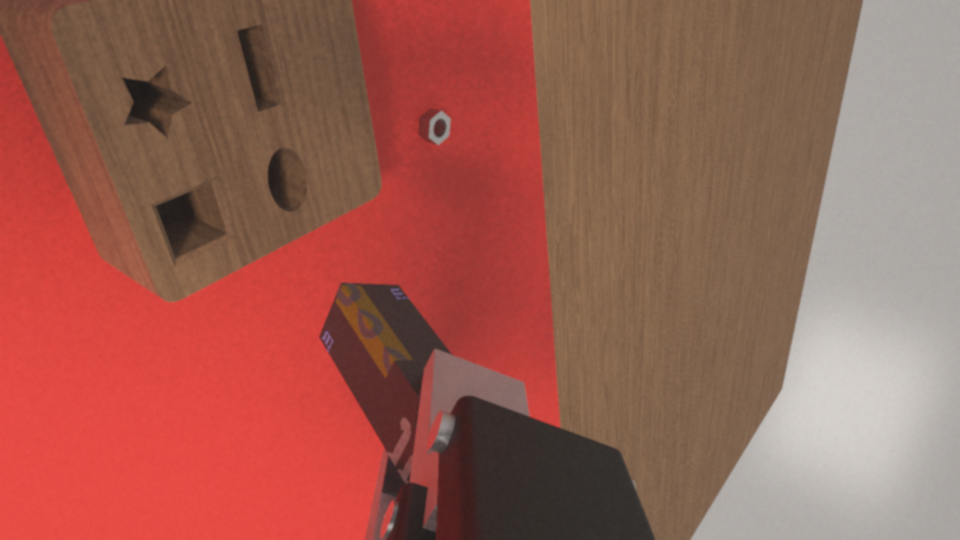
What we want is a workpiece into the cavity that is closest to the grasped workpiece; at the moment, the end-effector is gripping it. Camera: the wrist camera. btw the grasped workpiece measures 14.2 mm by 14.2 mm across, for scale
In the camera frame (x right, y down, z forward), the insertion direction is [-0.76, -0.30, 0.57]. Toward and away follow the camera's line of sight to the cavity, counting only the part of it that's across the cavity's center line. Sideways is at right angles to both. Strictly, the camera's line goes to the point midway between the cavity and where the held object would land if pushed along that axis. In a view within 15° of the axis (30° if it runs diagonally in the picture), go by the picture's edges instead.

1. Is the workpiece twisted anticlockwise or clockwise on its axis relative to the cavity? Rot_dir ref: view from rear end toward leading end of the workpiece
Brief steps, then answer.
Across its leading end, its midline runs from (347, 332) to (368, 284)
Matched to the cavity, that would run from (360, 329) to (355, 286)
So it's rolled about 26° clockwise
Final answer: Clockwise
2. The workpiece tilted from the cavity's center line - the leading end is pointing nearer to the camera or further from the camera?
Further
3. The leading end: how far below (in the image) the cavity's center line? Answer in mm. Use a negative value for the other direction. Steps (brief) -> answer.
Leading end at (357, 308), cavity at (196, 221)
Gap along the axis ≈ 68.1 mm
Pushed straight in, it lands at (193, 224)
Its miss has a component of 4.1 px toward the bottom of the picture
Scale that way ≈ 3.7 px/mm
Offset = 4.1 / 3.7 = 1.1 mm
Final answer: 1.1
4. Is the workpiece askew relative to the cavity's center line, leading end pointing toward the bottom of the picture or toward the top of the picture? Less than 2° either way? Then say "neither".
Up
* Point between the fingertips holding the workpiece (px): (451, 419)
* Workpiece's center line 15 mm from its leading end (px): (388, 354)
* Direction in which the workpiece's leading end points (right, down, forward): [-0.53, -0.57, 0.63]
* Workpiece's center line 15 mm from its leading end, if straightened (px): (407, 333)
